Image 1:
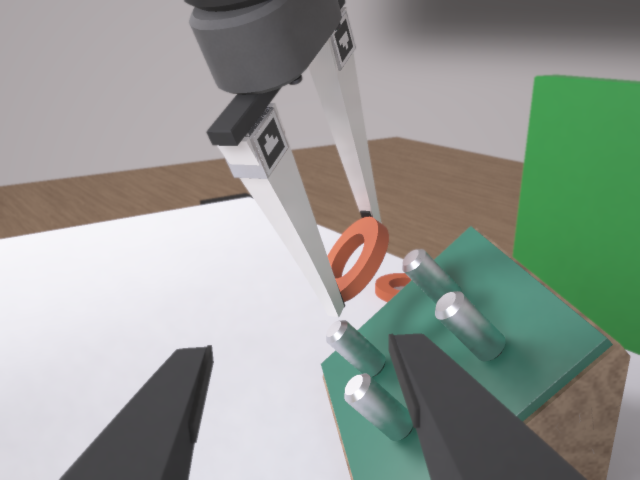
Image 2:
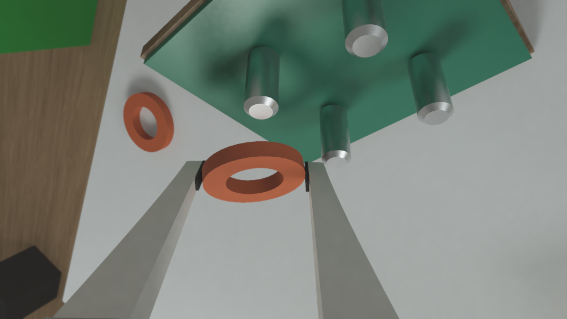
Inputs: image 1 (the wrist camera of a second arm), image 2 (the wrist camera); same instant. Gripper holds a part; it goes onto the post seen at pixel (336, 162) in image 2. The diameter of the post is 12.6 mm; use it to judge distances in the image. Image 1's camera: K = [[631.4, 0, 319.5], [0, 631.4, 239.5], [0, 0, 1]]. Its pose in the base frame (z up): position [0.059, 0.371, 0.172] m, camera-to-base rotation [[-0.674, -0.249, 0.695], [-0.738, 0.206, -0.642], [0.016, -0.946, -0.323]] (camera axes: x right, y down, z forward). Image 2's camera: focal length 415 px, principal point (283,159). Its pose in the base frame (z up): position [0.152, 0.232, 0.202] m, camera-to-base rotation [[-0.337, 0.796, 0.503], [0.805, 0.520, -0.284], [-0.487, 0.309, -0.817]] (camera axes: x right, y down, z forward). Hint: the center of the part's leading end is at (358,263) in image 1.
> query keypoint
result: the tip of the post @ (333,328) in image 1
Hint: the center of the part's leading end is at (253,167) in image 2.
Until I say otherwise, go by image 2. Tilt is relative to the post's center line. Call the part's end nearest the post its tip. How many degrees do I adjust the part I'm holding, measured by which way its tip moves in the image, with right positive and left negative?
8.4°
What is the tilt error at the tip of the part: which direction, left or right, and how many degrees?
Left, 8.4°
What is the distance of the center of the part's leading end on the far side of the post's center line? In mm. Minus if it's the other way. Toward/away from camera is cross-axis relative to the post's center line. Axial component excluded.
-2.2
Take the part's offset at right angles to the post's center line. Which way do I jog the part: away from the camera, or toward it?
away
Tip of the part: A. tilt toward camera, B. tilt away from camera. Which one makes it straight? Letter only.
B
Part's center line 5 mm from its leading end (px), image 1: (350,257)
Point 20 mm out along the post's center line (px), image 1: (301,299)
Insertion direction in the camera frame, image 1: [0.68, 0.65, 0.33]
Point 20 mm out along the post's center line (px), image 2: (339,205)
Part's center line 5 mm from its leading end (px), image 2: (254,178)
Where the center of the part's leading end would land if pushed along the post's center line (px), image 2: (253,159)
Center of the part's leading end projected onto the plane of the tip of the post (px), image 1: (363,268)
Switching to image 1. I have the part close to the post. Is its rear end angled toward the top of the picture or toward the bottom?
Bottom
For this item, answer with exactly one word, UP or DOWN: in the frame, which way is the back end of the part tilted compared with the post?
DOWN
